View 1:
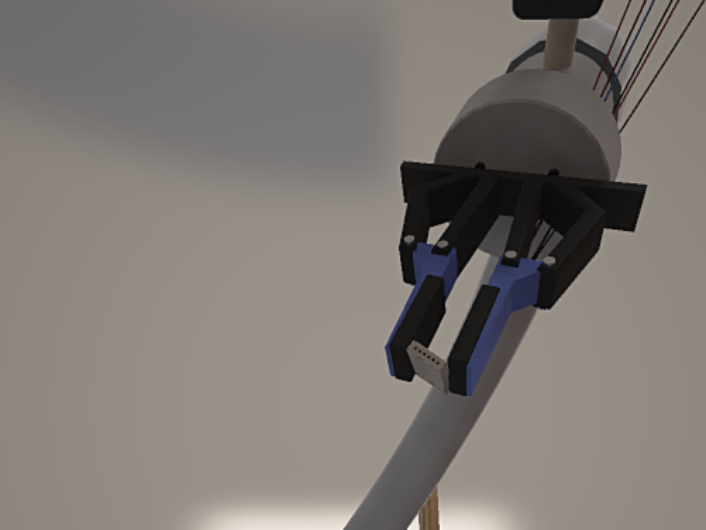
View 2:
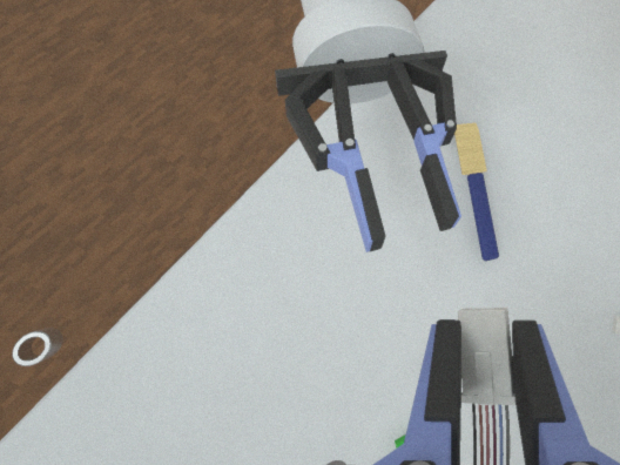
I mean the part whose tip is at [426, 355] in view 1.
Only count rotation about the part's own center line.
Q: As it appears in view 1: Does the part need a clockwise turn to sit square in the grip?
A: no

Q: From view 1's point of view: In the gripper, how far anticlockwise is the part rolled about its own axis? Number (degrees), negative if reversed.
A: -18.6

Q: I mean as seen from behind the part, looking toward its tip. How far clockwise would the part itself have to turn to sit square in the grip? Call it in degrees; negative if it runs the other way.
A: 18.6

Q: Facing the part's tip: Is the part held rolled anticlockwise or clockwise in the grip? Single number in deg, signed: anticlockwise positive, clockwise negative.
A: -18.6
